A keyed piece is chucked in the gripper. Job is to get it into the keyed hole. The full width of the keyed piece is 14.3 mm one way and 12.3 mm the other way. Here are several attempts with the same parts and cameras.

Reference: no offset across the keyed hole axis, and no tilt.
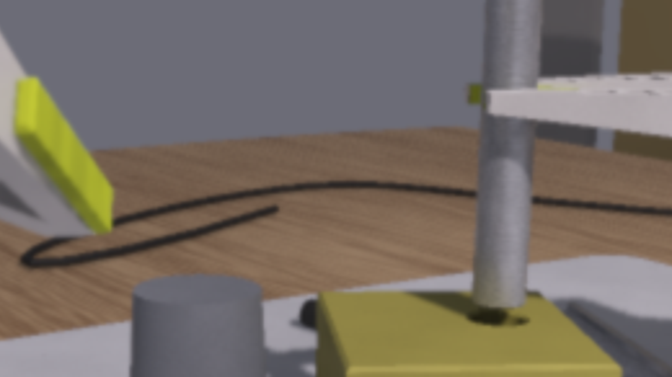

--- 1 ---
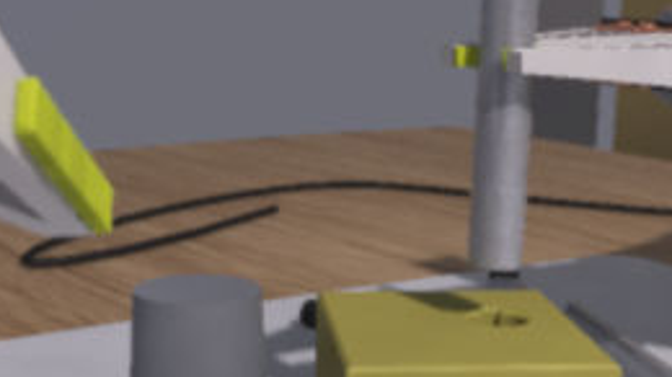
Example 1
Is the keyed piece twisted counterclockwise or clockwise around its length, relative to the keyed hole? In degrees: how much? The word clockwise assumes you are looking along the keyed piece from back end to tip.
Counterclockwise, 9°
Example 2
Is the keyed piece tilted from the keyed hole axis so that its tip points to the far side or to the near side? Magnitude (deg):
0°
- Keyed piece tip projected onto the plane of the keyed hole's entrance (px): (491, 319)
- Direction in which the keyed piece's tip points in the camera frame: [-0.05, 0.95, 0.30]
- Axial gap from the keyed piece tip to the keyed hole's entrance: 12.7 mm

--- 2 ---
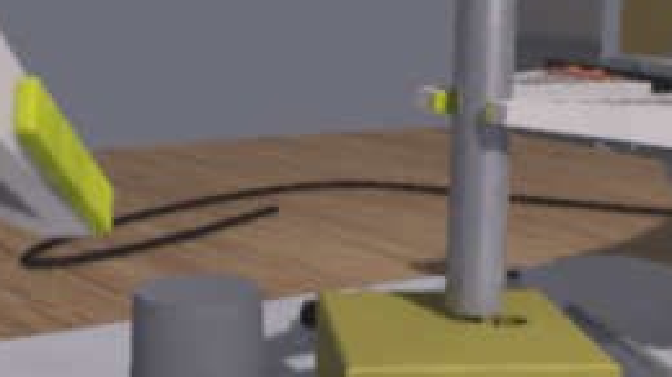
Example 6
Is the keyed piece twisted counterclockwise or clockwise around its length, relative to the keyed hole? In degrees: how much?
Counterclockwise, 39°
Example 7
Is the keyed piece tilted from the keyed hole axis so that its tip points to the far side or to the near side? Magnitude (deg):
Near side, 7°
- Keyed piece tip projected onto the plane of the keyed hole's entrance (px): (475, 318)
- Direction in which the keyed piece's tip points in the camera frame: [-0.04, 0.98, 0.18]
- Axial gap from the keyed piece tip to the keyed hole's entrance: 1.4 mm
